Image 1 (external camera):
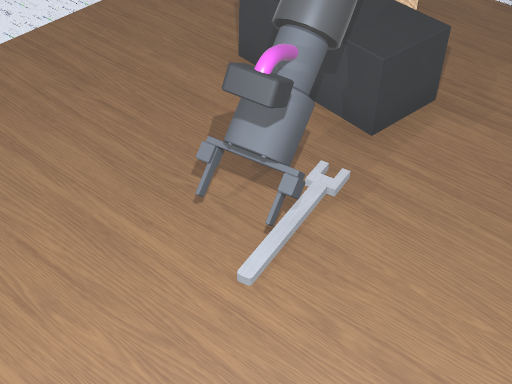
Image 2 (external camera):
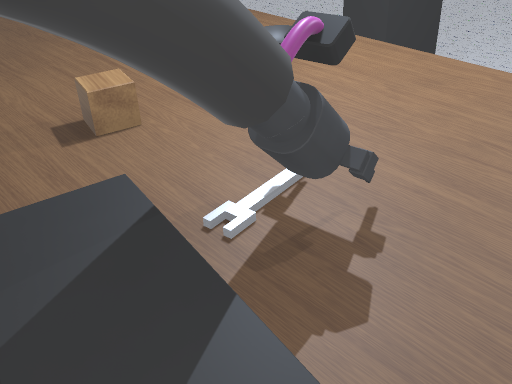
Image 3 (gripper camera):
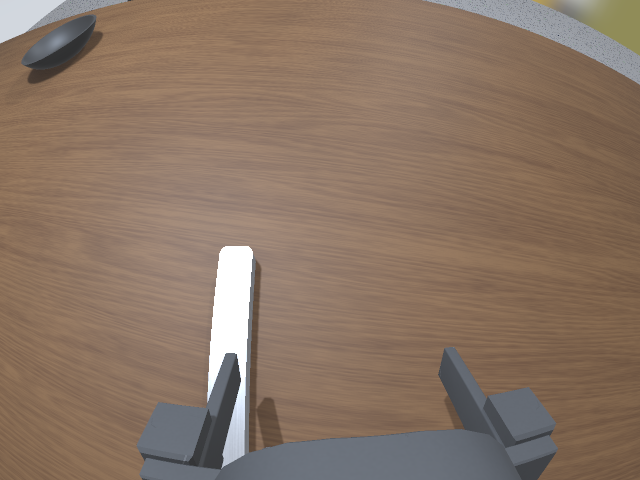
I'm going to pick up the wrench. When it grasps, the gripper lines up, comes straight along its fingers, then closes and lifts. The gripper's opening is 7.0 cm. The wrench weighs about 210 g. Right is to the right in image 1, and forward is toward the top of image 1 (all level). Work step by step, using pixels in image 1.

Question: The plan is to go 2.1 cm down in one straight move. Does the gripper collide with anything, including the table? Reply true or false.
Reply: Path of the gripper's tip: [233, 210] to [233, 226]
Height above the table: 2.3 cm to 0.2 cm
After 1.0 cm, a finger hits the wrench at [271, 234].
Answer: true
